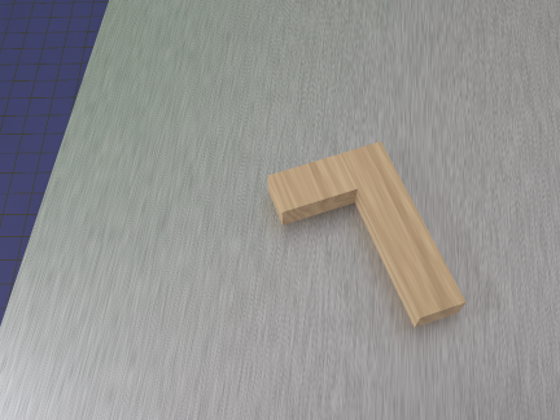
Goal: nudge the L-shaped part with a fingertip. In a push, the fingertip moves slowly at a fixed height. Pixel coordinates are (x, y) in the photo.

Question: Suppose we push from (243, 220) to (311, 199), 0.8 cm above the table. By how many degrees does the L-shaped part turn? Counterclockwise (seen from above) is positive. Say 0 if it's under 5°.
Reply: -14
